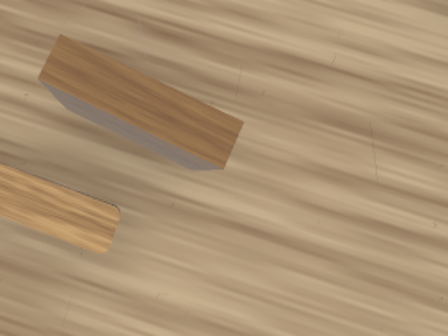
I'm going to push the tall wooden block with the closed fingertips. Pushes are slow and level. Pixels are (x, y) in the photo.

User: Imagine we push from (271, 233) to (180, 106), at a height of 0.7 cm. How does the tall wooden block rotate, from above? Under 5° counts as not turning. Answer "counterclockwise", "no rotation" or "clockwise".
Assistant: counterclockwise
